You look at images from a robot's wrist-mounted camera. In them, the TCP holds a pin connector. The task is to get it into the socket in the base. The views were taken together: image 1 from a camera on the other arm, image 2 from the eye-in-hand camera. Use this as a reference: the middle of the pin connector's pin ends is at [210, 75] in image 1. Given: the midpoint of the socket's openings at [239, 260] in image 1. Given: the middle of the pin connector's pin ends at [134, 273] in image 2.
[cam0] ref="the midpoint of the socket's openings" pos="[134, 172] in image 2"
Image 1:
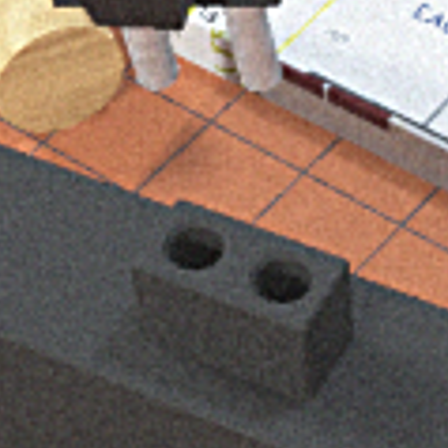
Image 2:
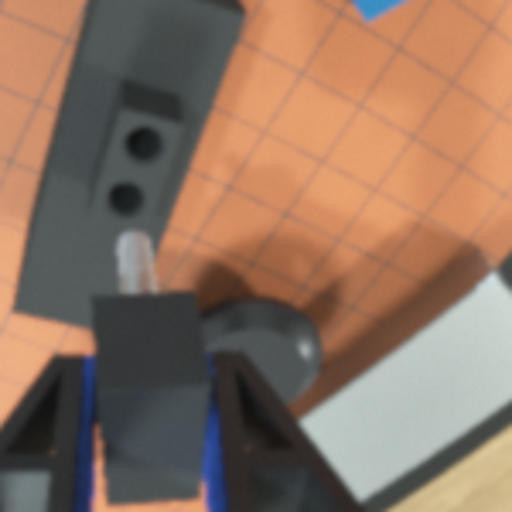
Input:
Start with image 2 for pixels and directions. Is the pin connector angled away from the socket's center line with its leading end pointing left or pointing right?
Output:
left

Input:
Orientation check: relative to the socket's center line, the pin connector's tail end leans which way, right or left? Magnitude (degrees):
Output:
3° right

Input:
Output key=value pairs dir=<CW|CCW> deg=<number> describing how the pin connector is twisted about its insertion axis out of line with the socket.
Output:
dir=CCW deg=18

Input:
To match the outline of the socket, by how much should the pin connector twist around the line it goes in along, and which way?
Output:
Clockwise, 18°.

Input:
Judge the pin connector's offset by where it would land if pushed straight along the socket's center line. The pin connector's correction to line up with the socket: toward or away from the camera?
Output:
Toward

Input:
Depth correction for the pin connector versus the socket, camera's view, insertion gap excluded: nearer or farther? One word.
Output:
nearer

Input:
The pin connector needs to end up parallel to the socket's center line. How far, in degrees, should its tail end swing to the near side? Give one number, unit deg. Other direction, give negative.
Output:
6

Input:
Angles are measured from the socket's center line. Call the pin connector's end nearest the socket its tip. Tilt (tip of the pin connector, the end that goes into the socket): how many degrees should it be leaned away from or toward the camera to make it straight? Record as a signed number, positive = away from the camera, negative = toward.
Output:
6°

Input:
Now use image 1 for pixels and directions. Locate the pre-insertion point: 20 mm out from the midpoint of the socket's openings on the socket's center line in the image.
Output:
[227, 145]

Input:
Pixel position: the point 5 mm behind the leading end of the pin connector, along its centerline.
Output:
[201, 44]

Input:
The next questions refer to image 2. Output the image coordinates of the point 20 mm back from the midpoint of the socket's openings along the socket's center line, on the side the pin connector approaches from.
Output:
[136, 230]

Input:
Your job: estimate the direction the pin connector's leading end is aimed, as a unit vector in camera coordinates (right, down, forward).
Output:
[-0.04, -0.69, 0.72]

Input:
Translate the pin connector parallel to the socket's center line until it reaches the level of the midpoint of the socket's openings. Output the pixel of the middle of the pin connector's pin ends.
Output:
[131, 179]

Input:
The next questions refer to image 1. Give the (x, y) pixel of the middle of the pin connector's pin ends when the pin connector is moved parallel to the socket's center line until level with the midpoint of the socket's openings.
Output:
[229, 256]

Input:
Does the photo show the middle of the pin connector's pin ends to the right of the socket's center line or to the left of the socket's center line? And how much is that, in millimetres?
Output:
1.1 mm left

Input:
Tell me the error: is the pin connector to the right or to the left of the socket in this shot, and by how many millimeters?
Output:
To the left, 1.1 millimeters

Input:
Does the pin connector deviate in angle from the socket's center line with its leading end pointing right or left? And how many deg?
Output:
7° right
